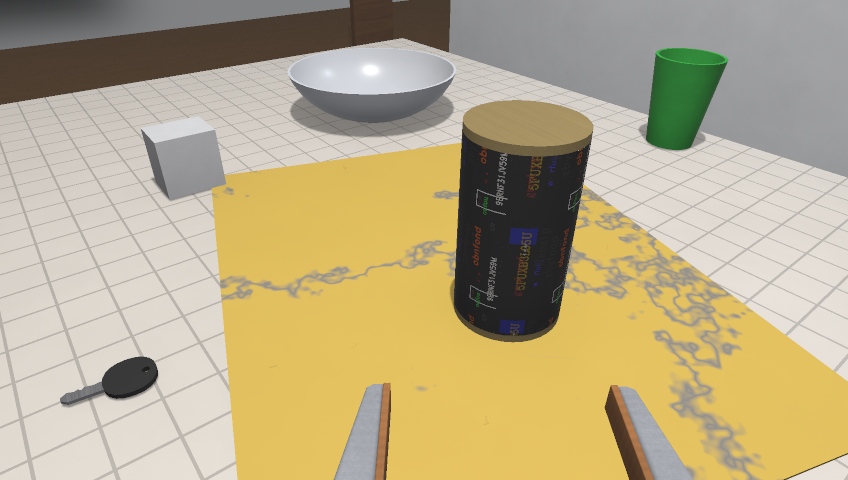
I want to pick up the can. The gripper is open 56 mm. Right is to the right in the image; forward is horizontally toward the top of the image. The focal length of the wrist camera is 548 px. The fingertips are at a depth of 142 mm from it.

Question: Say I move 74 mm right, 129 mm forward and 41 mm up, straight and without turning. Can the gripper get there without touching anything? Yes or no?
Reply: Yes

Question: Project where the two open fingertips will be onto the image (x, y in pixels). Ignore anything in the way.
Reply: (582, 87) and (716, 88)
